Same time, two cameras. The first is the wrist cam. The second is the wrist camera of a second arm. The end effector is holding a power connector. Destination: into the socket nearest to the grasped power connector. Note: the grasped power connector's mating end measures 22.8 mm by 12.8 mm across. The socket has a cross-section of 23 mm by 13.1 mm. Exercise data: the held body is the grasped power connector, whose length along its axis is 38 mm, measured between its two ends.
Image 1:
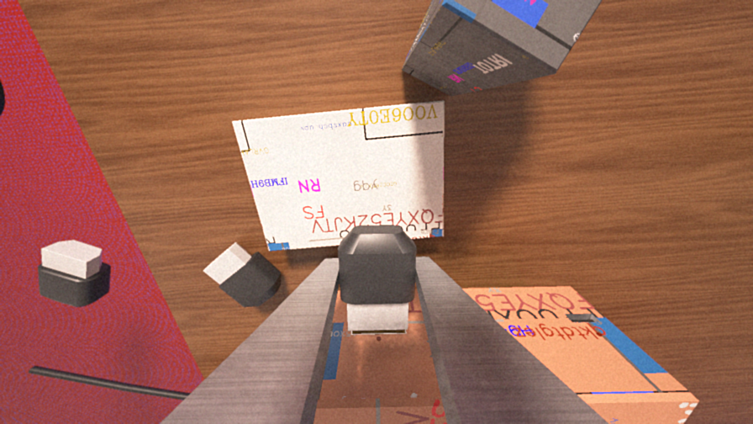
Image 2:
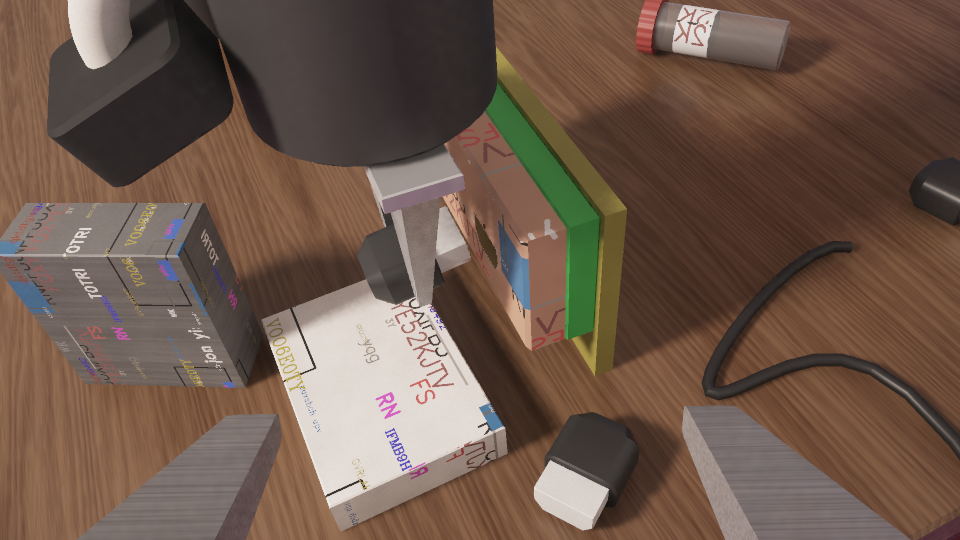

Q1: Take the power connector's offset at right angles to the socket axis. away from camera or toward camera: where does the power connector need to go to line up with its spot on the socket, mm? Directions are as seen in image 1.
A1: away from camera, 9 mm

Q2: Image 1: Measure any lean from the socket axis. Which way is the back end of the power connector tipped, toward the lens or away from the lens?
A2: Away from the lens

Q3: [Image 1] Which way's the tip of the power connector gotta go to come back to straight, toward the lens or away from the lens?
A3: Away
